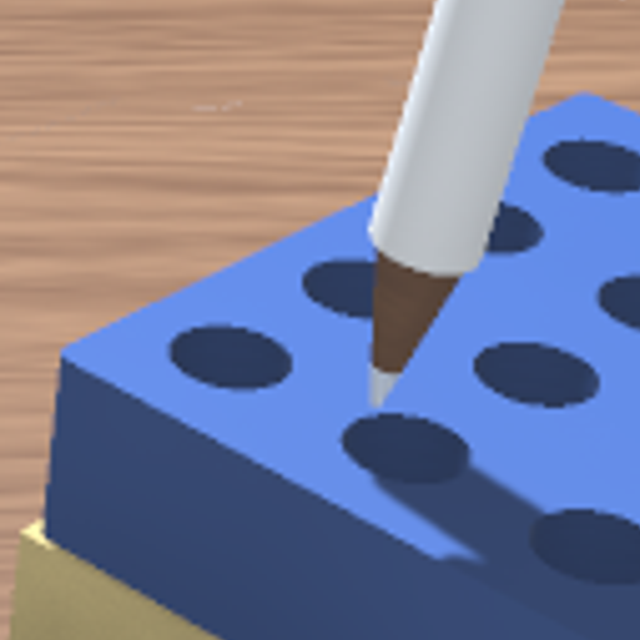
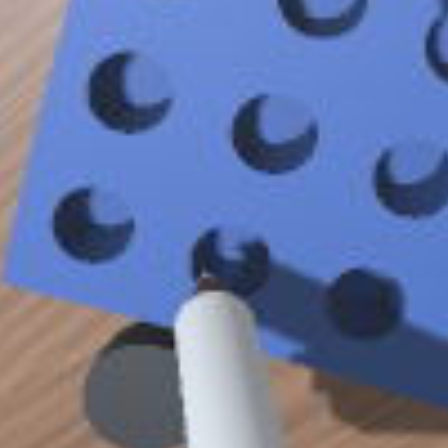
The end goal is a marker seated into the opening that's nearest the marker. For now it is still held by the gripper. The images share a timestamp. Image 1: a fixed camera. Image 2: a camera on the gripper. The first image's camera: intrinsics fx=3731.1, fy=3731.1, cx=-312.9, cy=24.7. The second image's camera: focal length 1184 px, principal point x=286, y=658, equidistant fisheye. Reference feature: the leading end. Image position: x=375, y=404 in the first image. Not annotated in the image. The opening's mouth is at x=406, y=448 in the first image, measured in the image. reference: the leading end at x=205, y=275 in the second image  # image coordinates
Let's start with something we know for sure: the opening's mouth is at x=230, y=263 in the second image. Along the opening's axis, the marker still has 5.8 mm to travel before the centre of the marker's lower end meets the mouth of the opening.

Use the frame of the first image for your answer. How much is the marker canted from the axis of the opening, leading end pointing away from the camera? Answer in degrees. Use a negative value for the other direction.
2
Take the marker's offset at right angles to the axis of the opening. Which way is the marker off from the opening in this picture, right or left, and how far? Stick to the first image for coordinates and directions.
Left, 5.2 mm
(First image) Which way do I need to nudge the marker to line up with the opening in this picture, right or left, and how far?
Right, 5.2 mm
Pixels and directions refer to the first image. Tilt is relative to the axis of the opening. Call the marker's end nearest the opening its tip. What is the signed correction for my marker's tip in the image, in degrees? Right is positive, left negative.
7°
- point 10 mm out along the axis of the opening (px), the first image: x=416, y=387
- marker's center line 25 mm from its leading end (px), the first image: x=420, y=257
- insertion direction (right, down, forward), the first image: [-0.05, 0.90, 0.44]
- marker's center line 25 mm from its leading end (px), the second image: x=213, y=322
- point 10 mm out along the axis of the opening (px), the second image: x=228, y=280
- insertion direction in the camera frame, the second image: [0.00, -0.65, 0.76]
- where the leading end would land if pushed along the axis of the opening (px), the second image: x=206, y=265
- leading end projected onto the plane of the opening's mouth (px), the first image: x=369, y=438
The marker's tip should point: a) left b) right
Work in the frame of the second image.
b
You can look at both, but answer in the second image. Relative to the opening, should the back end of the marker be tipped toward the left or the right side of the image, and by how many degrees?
Toward the left side, 7 degrees
